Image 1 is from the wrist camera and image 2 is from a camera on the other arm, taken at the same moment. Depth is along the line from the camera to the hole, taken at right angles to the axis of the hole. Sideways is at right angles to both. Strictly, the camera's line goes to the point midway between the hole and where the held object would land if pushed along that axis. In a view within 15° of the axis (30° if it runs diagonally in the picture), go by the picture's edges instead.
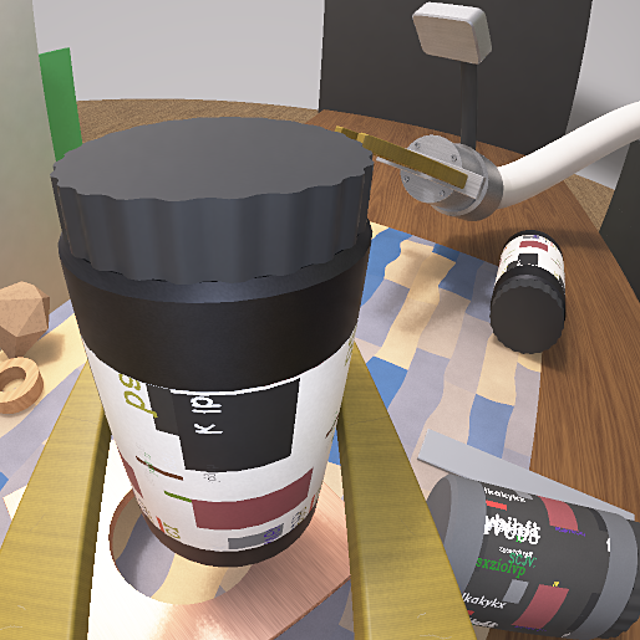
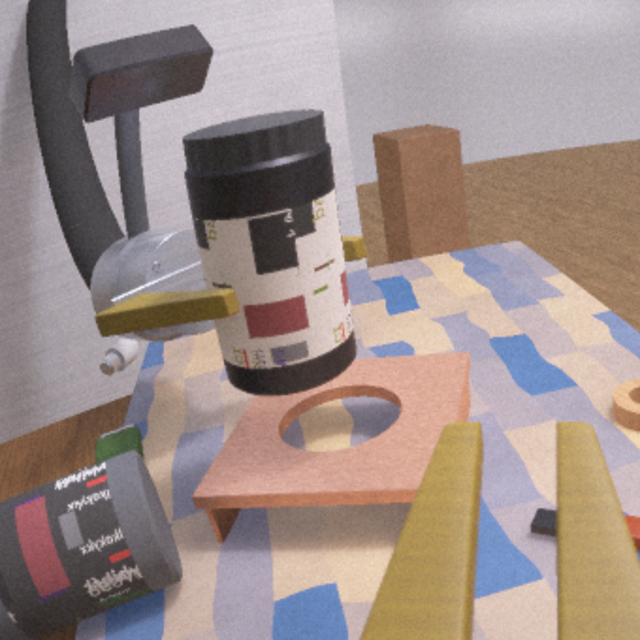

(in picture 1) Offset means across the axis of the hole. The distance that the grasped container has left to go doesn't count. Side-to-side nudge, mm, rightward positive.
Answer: -19.0 mm
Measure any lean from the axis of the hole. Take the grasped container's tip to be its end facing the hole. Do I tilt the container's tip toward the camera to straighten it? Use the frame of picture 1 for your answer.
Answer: No.
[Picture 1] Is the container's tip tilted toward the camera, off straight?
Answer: Yes.
